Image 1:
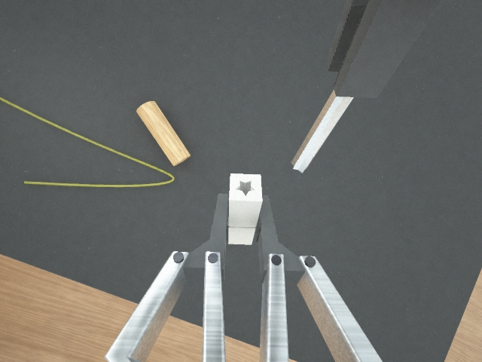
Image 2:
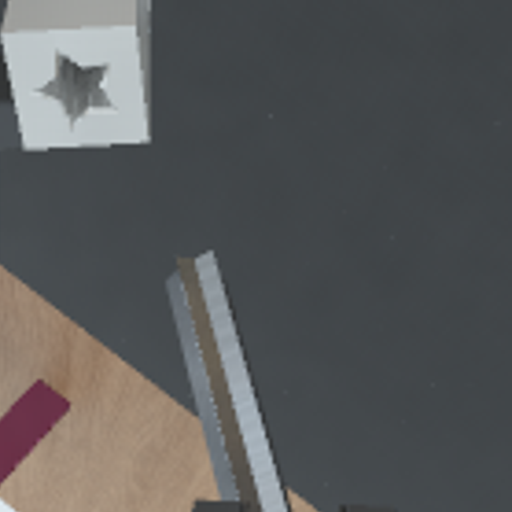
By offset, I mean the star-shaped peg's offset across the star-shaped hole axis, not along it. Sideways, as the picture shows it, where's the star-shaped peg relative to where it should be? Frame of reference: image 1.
Too far right
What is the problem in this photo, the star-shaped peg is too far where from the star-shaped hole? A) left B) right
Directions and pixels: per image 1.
B
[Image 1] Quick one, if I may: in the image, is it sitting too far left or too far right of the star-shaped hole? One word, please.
right
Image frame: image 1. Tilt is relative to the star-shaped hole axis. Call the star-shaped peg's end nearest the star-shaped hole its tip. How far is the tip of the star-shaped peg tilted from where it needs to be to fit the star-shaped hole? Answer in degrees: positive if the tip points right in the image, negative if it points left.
-11°
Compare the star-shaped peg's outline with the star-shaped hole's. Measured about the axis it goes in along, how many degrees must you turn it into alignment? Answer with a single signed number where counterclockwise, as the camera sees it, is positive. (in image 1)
-17 degrees
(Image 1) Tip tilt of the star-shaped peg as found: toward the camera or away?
As found, the tip is tilted 13° toward the camera.
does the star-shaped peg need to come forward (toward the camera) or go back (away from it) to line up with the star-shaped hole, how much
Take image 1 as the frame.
forward, 21 mm
